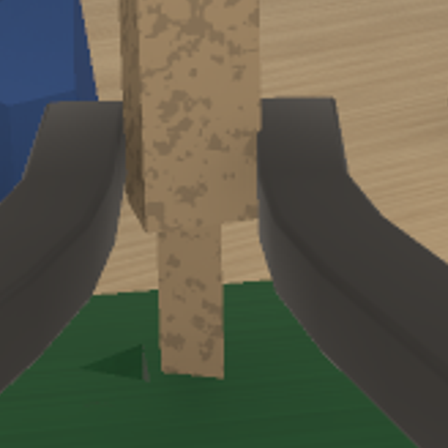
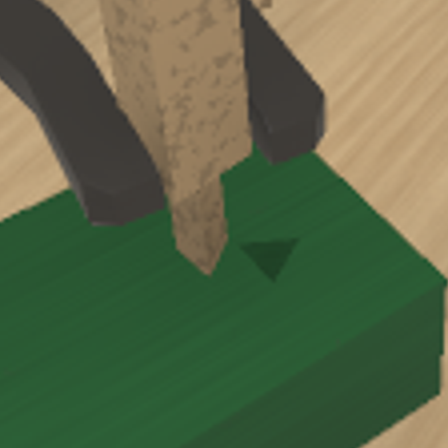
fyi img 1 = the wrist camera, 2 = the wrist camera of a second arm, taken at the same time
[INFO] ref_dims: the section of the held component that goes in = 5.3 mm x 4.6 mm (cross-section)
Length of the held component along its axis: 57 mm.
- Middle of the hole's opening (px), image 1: [123, 364]
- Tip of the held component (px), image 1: [197, 366]
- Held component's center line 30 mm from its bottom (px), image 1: [188, 14]
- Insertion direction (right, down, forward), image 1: [0.01, 0.96, 0.28]
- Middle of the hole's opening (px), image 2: [270, 255]
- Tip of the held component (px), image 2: [204, 256]
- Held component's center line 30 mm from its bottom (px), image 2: [172, 25]
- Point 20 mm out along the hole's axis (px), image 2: [257, 111]
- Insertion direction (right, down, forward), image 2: [0.04, 0.76, 0.65]
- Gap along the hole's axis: 1 mm
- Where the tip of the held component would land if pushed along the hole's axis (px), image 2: [205, 262]
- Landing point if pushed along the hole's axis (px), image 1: [198, 376]
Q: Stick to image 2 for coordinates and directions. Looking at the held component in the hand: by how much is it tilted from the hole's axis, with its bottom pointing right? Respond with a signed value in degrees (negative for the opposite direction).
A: 0
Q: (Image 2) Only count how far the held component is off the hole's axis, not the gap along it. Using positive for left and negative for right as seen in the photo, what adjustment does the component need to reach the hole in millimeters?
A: -7 mm
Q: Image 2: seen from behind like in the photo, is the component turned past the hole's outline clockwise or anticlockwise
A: anticlockwise
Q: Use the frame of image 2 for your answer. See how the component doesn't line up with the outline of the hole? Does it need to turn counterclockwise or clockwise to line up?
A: clockwise
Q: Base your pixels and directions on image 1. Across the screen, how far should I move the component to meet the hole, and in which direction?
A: 6 mm to the left
